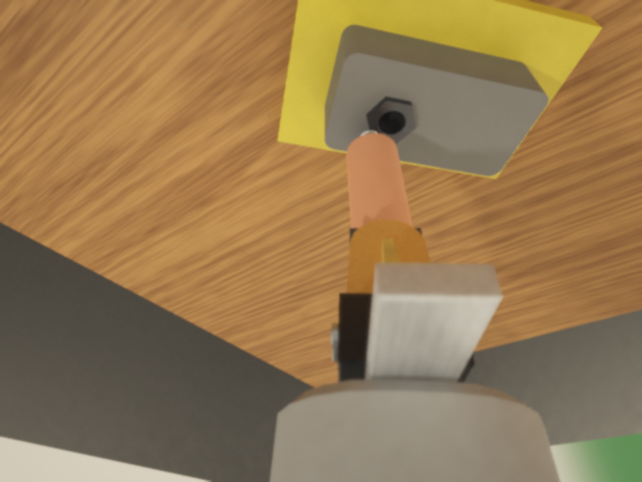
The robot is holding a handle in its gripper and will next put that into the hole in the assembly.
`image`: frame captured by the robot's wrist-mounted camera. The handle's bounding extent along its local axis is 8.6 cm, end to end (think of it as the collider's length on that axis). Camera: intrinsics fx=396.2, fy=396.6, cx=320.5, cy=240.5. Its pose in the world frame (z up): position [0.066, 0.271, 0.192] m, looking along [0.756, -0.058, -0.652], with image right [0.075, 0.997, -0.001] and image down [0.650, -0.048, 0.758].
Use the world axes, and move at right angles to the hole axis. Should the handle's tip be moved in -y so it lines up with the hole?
no
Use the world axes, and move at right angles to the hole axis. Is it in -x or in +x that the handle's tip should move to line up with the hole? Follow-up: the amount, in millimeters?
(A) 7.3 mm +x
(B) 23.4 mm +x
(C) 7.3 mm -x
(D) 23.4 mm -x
C
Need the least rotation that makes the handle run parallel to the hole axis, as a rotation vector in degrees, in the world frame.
[0, 0, 0]
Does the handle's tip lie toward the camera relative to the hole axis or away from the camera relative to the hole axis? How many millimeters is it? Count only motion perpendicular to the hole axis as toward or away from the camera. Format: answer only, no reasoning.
away, 5.5 mm
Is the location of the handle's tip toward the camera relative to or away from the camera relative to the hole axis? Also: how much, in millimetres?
away, 5.5 mm
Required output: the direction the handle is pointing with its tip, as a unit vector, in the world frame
[0.00, 0.00, -1.00]
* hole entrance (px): (391,123)
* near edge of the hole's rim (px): (390,111)
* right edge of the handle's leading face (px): (380,137)
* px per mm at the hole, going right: 2.4
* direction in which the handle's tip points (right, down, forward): [0.00, -0.76, 0.65]
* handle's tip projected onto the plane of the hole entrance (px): (369,139)
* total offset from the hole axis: 11.8 mm
